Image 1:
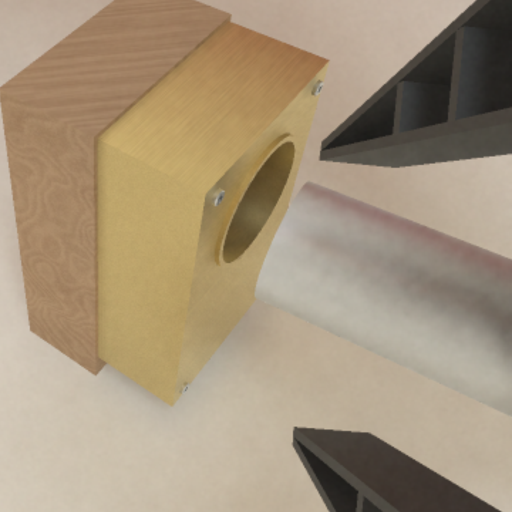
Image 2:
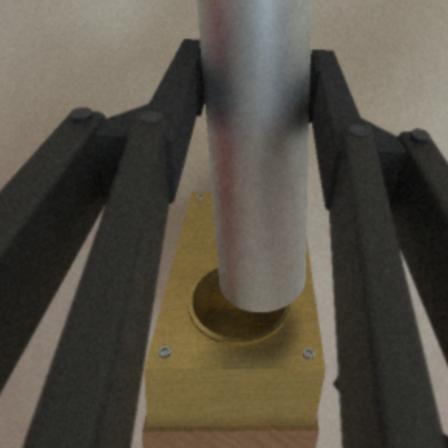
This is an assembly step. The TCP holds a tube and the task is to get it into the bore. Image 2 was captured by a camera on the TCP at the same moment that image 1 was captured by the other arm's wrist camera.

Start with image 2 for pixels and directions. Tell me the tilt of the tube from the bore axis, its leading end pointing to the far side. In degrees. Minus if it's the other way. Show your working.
If it were straight, the tube would be seen about 46° from end-on
It's seen about 45° from end-on
Its rear end leans 46 - 45 = 1° to the near side, so its leading end points to the far side
=> 1
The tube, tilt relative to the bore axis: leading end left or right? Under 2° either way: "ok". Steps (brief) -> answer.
Leading end at (262, 276)
50 mm back along its center line: (259, 165)
If it were straight, that would be at (273, 165)
The difference has a component of 13.9 px left
At about 2.89 px/mm, that's 13.9 / 2.89 = 4.8 mm
Its rear end leans asin(4.8 / 50) = 6° that way, so its leading end points right
=> Right
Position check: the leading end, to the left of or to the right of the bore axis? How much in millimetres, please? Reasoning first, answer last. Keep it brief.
Leading end at (262, 276), bore at (240, 296)
Gap along the axis ≈ 11.6 mm
Pushed straight in, it lands at (260, 298)
Its miss has a component of 20.9 px right
Scale that way ≈ 2.5 px/mm
Offset = 20.9 / 2.5 = 8.4 mm
=> 8.4 mm right
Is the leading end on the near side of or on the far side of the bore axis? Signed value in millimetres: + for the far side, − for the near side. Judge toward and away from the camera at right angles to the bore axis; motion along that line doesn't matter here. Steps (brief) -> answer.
Image 2: leading end at (262, 276), bore at (240, 296)
Image 1: leading end at (283, 240), bore at (259, 203)
Let g be the gap along the axis, d the offset away from image 2's camera, and s the offset to the right in image 2
s ≈ 8.3 mm
In image 2 it looks 7.5 mm out along the axis: 0.69 g + 0.73 d - 0.02 s = 7.5
In image 1 it looks 9.8 mm out along the axis: 0.97 g + 0.17 d - 0.17 s = 9.8
Solving: g = 11.6 mm, d = -0.5 mm
=> -0.5
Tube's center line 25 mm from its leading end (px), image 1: (378, 280)
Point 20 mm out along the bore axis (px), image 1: (327, 237)
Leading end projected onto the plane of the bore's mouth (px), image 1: (244, 220)
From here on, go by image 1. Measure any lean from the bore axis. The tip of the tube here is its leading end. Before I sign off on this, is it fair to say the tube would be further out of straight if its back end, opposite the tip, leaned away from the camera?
Yes
